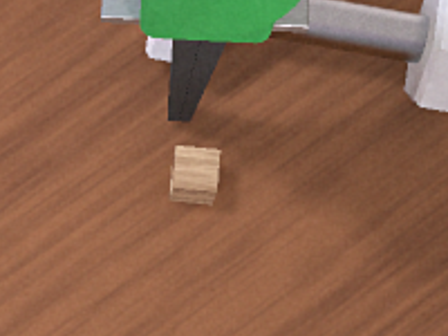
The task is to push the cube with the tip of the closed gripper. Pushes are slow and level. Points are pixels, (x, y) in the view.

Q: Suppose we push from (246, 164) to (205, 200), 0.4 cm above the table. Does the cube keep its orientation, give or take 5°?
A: No
